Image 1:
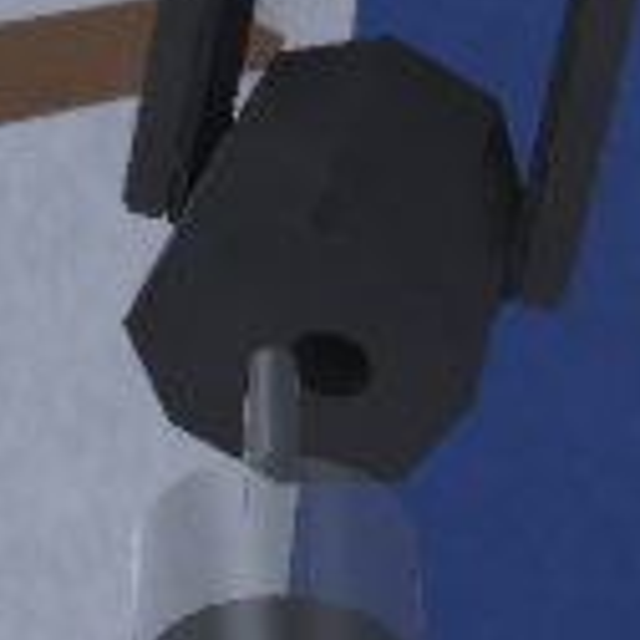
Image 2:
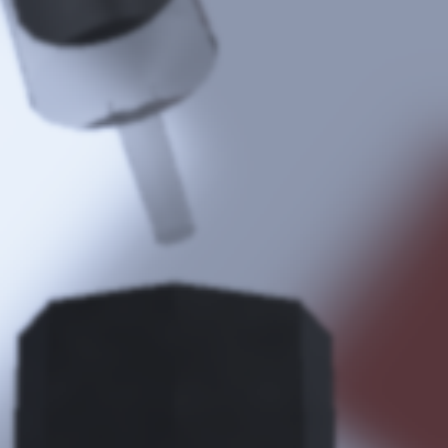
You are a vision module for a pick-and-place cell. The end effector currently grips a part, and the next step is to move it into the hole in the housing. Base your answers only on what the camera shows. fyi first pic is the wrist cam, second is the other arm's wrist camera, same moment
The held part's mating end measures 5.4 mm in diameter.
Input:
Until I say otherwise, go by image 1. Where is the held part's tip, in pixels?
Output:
(273, 364)

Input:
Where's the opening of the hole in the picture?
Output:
(329, 365)

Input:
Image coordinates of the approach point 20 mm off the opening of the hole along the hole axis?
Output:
(272, 516)

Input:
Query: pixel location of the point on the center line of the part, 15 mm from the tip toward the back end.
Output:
(274, 493)

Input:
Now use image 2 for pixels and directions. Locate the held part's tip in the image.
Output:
(175, 235)

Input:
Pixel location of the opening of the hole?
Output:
(142, 331)

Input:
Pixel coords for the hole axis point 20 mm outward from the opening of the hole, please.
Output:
(144, 167)

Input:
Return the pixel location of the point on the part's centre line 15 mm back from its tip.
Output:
(137, 118)

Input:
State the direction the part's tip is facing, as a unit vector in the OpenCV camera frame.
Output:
[0.28, 0.92, -0.26]

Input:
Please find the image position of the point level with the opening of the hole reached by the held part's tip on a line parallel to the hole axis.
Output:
(175, 313)

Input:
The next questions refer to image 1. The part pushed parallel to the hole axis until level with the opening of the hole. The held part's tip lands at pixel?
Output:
(298, 304)

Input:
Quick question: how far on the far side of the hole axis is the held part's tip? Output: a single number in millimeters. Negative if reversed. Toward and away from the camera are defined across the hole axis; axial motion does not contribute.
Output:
-5.8

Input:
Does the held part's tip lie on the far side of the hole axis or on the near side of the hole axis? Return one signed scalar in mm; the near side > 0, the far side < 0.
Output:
5.8

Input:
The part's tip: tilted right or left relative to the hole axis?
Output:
Left

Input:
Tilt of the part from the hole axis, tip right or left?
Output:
Left

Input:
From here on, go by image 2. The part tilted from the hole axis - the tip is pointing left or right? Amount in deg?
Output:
16.4 degrees right

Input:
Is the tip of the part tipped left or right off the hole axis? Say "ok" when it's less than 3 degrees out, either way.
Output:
Right
